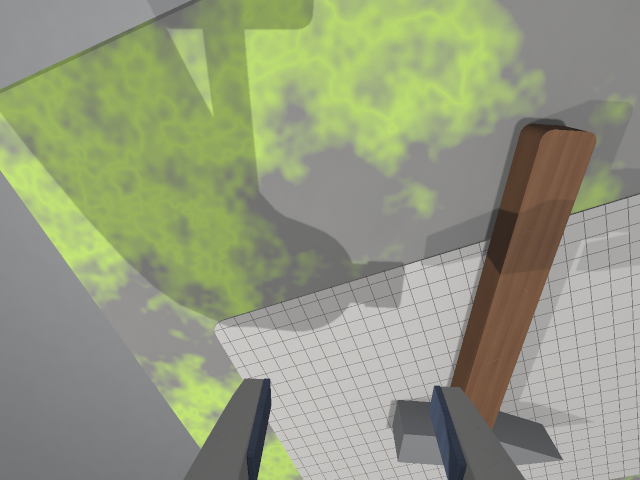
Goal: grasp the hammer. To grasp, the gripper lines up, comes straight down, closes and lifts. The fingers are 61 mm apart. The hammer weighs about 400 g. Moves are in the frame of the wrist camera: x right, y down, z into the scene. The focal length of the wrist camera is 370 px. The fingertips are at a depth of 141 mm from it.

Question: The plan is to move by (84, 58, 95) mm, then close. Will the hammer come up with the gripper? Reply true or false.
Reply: false

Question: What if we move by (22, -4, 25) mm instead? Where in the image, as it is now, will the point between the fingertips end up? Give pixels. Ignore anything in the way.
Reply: (395, 363)

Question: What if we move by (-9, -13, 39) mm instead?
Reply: (325, 334)

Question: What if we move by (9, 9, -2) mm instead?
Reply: (375, 419)

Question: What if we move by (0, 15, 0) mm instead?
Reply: (350, 435)
